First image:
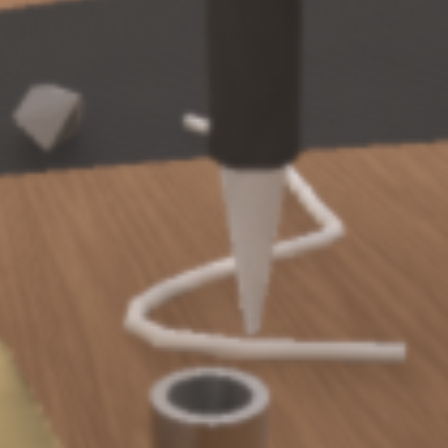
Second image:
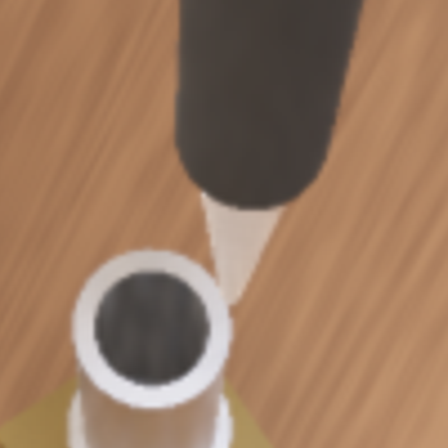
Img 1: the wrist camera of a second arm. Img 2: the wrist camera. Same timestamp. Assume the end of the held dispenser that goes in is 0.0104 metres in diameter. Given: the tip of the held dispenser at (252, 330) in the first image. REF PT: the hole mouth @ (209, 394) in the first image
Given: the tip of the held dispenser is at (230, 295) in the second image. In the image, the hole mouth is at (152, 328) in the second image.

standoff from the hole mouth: 8.4 mm
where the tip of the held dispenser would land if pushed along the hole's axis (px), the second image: (225, 331)

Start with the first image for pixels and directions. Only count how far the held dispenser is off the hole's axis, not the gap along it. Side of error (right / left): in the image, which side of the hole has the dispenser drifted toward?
Right
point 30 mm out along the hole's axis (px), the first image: (209, 212)
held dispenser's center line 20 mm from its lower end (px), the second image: (244, 190)

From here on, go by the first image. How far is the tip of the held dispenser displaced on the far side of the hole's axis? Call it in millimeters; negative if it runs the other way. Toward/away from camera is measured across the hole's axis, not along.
5.4

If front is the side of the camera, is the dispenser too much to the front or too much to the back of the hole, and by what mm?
Too much to the back, 5.4 mm.
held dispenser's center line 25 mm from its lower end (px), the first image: (253, 177)
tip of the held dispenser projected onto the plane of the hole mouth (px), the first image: (251, 378)

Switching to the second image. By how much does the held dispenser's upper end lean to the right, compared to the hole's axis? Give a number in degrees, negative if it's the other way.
0.0
